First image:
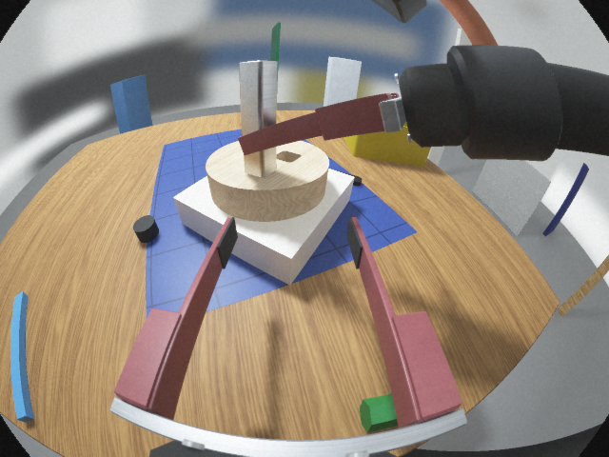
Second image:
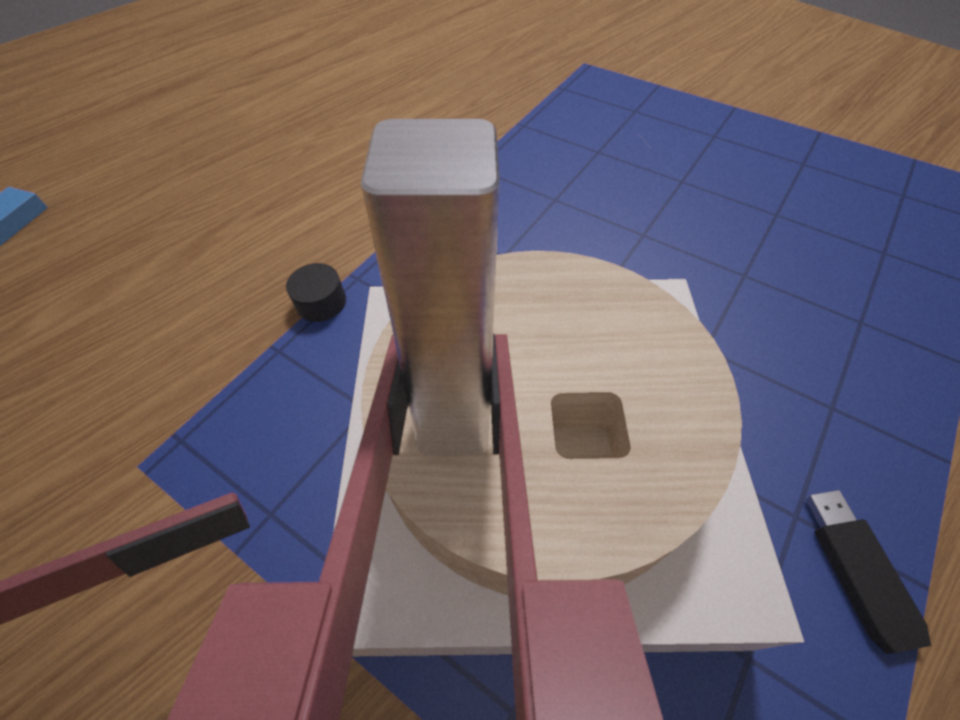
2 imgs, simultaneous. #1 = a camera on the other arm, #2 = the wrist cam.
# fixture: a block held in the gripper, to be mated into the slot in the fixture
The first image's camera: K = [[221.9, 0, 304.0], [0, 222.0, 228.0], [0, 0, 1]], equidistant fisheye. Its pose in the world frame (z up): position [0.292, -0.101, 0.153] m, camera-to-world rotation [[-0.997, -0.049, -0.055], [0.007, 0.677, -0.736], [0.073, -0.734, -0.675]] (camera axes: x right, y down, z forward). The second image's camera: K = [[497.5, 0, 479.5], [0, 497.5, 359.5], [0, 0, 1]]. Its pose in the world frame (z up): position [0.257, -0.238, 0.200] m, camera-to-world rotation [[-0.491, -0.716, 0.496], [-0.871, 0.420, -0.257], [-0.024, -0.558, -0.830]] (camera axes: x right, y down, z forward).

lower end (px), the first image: x=260, y=170
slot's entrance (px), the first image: x=287, y=156
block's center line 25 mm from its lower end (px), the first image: x=259, y=142
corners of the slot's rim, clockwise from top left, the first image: x=271, y=157, x=283, y=150, x=302, y=155, x=291, y=163
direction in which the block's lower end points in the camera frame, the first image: [-0.05, 0.77, 0.64]
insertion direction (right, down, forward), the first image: [-0.07, 0.73, 0.68]
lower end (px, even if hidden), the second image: x=453, y=423
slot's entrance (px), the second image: x=589, y=424
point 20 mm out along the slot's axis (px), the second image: x=601, y=390
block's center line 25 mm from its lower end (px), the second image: x=449, y=375
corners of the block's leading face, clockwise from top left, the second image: x=422, y=395, x=485, y=395, x=486, y=453, x=418, y=453
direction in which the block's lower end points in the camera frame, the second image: [-0.01, 0.59, 0.81]
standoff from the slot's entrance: 2.0 mm
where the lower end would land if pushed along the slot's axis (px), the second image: x=453, y=426
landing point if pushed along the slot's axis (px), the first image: x=260, y=173

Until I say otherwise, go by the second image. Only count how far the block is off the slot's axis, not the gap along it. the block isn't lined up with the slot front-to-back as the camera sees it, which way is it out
forward, toward the camera

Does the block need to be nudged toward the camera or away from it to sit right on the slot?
Away from it

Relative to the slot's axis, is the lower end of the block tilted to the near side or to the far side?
near side

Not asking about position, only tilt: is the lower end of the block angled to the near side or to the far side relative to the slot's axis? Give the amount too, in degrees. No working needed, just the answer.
3° to the near side
